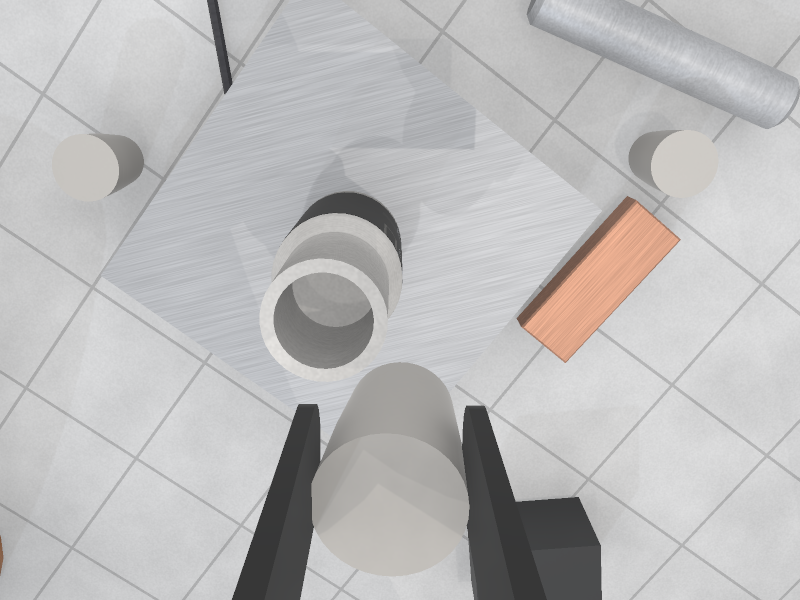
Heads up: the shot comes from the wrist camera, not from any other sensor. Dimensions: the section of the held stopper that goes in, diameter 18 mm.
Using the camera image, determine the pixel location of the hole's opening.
(323, 321)
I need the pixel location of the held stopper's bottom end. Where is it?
(401, 410)
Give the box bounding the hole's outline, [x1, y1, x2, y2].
[273, 272, 373, 368]
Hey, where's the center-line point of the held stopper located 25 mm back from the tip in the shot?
(390, 495)
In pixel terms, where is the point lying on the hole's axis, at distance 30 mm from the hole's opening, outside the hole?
(305, 377)
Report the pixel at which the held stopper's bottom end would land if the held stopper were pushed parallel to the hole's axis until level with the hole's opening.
(400, 349)
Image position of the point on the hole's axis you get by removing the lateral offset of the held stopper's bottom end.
(305, 377)
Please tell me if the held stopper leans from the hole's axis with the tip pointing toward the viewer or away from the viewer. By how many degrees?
Toward, 2°
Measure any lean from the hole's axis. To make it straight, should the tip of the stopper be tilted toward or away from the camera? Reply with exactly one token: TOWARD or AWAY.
AWAY
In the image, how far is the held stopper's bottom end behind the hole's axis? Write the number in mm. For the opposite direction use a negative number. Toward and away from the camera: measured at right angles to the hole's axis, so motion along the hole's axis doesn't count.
3.3
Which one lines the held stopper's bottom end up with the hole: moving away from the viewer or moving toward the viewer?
Toward
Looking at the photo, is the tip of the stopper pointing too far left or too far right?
It's pointing too far right.
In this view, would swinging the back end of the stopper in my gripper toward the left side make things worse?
Yes
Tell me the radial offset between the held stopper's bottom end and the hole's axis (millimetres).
15.4 mm
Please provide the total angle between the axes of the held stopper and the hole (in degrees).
4°
